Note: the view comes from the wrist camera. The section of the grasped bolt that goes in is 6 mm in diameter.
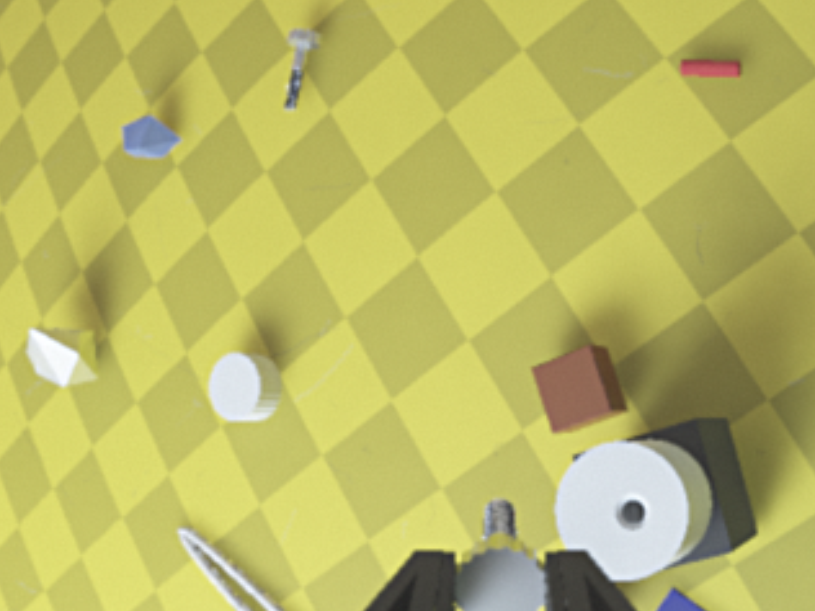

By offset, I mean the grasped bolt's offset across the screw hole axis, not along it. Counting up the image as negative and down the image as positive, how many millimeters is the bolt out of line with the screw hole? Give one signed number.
-7 mm
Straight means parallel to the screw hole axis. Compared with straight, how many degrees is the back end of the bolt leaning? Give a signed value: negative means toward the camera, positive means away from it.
-21°
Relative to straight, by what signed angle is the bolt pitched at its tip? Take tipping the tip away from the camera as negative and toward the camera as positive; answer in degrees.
-21°
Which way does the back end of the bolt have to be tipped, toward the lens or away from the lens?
Away from the lens
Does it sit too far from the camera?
No.
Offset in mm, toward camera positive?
2 mm
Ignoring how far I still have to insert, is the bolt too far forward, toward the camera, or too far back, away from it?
It's too far forward.
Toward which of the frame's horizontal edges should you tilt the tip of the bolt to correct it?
Toward the bottom edge
